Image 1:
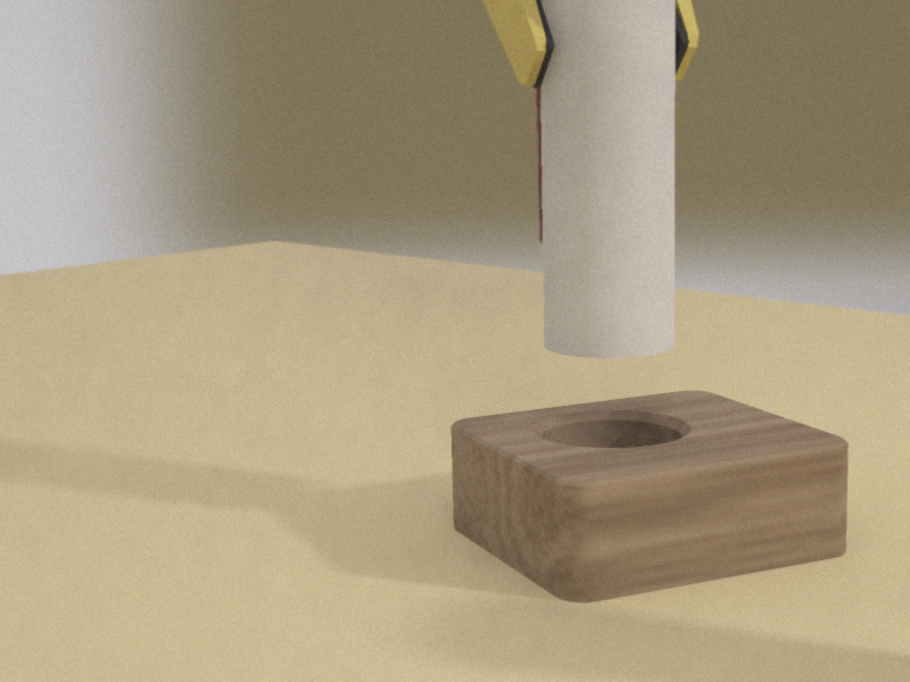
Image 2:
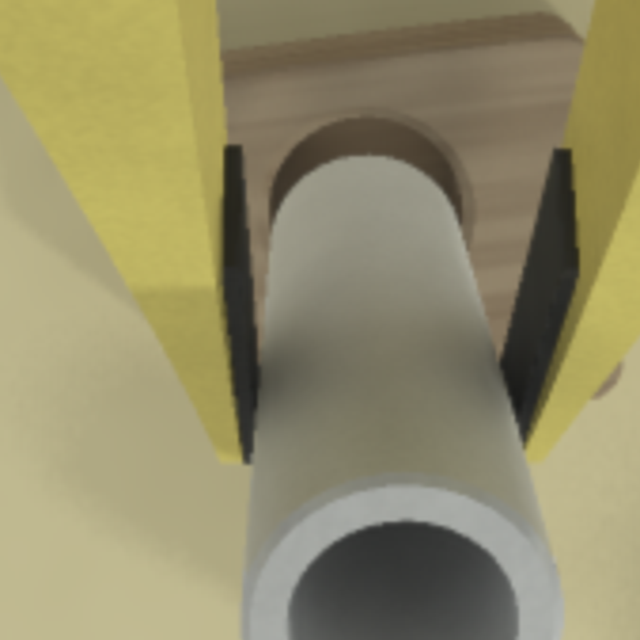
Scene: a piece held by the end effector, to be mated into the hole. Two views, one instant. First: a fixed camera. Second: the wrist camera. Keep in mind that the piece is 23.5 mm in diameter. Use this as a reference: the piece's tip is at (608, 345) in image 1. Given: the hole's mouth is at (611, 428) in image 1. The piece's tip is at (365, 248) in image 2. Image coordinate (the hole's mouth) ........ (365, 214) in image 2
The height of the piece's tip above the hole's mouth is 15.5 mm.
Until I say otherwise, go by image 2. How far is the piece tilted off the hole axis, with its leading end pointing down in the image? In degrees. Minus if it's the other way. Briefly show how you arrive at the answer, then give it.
Leading end at (365, 248)
50 mm back along its center line: (380, 394)
If it were straight, that would be at (380, 392)
The difference has a component of 1.8 px down in the image
At about 9.81 px/mm, that's 1.8 / 9.81 = 0.2 mm
Its rear end leans asin(0.2 / 50) = 0° that way
Answer: 0

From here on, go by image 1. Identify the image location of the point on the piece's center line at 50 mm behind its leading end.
(607, 65)

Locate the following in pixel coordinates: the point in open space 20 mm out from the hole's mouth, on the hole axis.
(610, 320)

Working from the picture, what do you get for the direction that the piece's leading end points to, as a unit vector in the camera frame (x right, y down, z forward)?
[0.02, 0.98, 0.18]

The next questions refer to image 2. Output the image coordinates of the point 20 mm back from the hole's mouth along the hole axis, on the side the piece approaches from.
(370, 257)

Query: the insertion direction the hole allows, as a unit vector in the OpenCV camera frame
[0.00, -0.45, 0.89]

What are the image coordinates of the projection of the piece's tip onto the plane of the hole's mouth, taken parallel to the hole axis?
(362, 215)

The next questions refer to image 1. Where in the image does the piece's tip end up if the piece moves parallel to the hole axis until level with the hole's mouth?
(609, 428)
